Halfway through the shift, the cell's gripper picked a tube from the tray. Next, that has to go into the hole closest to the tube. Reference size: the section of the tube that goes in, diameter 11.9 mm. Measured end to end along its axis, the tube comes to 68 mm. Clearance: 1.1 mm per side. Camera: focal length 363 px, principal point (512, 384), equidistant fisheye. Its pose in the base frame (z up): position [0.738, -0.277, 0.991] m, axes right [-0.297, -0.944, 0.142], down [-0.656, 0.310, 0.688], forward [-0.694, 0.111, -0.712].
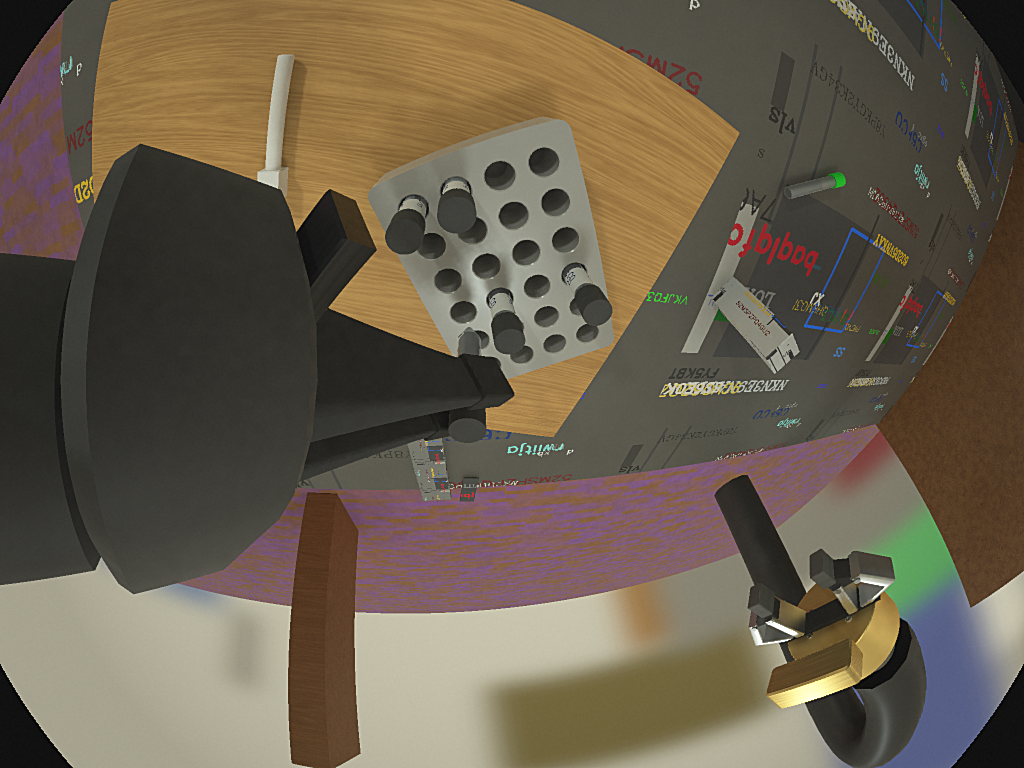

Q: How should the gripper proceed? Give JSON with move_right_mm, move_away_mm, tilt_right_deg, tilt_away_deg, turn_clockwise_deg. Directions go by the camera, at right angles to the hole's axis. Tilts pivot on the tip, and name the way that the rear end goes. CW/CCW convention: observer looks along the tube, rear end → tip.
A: {"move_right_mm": -2.4, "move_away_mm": -2.0, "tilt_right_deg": 4, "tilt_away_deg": 2, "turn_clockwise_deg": 0}
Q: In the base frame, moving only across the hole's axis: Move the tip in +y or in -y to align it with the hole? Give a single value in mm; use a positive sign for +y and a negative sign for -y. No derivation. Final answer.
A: +1.6
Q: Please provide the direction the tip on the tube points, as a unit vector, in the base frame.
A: [-0.05, -0.05, -1.00]
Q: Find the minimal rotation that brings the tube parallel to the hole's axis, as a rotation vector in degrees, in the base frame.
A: [3, -3, 0]
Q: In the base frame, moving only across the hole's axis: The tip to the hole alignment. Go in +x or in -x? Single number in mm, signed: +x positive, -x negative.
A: +2.6
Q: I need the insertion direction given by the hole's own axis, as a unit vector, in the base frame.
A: [0.00, 0.00, -1.00]
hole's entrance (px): (463, 312)
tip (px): (469, 329)
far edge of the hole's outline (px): (464, 323)
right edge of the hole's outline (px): (476, 311)
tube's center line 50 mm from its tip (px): (467, 397)
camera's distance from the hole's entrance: 19.8 cm
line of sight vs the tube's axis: 33°
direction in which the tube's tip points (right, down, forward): [-0.08, -0.67, 0.74]
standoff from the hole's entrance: 13.3 mm
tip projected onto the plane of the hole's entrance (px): (468, 315)
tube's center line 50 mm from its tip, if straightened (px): (475, 399)
